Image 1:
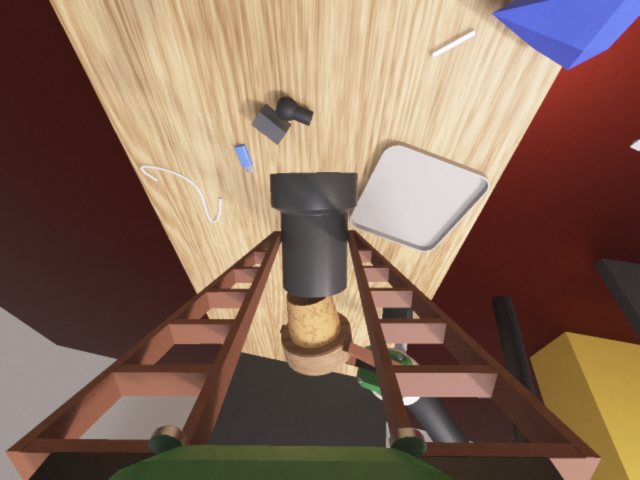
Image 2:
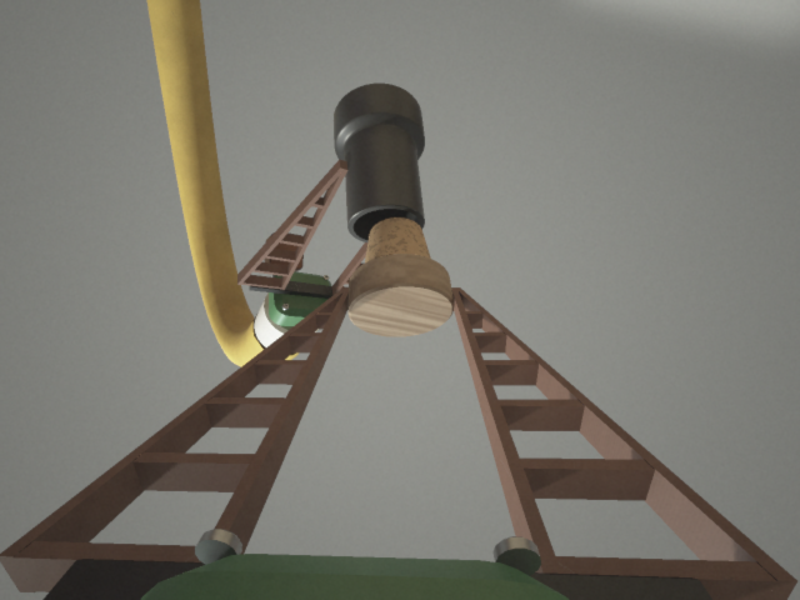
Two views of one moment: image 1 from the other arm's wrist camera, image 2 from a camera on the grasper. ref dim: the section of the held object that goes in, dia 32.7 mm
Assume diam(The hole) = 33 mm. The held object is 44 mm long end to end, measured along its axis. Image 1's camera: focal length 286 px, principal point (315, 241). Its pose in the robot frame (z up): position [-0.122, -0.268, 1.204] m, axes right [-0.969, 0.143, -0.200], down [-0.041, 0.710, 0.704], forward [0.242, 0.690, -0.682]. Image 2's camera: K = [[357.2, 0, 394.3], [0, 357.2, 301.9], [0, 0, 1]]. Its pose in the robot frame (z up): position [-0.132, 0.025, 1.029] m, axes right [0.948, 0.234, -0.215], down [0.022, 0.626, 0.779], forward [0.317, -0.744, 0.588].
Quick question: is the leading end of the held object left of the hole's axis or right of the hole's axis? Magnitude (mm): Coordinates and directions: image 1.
left, 4 mm
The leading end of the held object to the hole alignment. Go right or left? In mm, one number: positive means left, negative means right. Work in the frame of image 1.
-4
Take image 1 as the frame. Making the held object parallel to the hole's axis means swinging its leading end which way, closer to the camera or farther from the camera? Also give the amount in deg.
farther, 11°
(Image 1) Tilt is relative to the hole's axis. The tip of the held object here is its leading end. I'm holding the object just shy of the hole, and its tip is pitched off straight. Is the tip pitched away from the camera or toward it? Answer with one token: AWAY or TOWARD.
TOWARD
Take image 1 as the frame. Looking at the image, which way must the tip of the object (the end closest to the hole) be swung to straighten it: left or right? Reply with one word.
right
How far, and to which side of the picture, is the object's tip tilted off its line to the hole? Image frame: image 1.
9° to the left
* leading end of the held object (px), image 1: (307, 292)
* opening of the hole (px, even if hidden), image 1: (315, 285)
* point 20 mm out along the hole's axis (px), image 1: (315, 315)
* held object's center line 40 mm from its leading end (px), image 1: (318, 343)
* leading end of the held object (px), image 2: (396, 237)
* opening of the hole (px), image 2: (386, 227)
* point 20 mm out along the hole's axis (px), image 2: (389, 264)
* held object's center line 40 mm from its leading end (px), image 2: (400, 306)
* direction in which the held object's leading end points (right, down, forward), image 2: [-0.05, -0.85, 0.52]
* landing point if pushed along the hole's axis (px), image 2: (395, 227)
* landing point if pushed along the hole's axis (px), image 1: (307, 284)
